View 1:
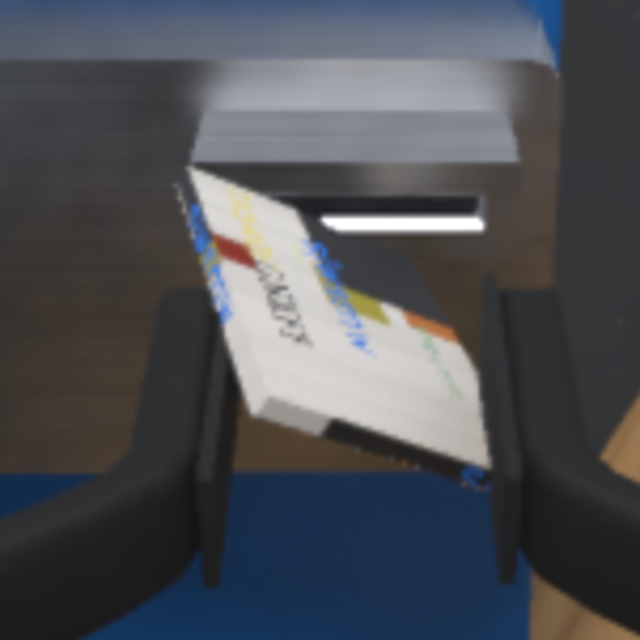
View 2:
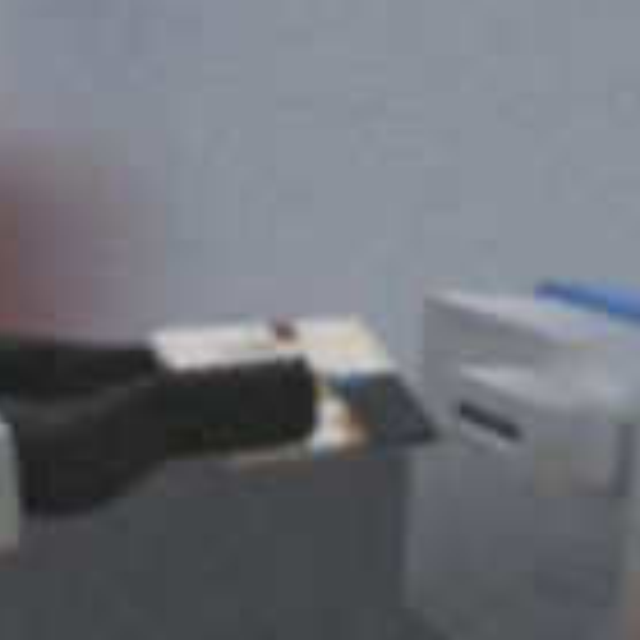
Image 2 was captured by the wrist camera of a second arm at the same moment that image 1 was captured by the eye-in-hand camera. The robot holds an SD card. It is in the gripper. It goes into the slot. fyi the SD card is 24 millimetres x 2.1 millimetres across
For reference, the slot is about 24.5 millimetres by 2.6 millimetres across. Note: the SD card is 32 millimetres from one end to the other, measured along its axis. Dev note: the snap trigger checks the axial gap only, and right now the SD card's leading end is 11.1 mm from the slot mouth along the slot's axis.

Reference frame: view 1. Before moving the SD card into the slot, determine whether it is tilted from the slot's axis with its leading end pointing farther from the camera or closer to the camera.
Closer

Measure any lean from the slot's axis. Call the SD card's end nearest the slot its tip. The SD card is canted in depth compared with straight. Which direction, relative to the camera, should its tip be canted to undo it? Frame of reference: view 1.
Away from the camera

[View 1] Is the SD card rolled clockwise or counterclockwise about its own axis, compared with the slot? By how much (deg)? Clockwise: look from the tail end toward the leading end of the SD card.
Clockwise, 31°

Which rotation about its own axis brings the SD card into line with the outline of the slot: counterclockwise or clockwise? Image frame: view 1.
Counterclockwise

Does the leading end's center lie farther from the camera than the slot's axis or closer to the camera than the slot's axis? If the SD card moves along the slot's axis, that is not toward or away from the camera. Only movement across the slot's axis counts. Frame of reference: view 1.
Closer

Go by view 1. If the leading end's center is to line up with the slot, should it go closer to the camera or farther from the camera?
Farther

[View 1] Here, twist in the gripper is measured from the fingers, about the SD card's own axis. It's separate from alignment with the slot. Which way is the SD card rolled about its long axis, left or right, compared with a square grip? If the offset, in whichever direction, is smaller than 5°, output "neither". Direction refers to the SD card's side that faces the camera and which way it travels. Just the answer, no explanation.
Right

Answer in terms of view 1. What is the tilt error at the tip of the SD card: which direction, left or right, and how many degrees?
Left, 16°

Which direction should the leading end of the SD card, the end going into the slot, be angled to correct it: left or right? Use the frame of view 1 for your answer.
right
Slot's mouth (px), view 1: (355, 211)
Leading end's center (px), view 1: (297, 221)
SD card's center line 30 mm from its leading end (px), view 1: (394, 433)
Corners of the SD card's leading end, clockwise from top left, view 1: (187, 165), (408, 254), (397, 272), (176, 185)
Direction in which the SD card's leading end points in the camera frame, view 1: [-0.30, -0.36, 0.88]
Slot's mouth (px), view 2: (485, 423)
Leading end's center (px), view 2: (397, 380)
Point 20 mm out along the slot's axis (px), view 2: (343, 421)
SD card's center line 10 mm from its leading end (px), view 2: (335, 385)
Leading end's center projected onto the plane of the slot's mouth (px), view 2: (474, 382)
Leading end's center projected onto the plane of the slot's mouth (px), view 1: (302, 167)

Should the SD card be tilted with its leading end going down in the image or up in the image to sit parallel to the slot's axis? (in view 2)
Down

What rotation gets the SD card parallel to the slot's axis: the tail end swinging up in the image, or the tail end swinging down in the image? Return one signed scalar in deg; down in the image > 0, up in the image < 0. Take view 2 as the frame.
-5
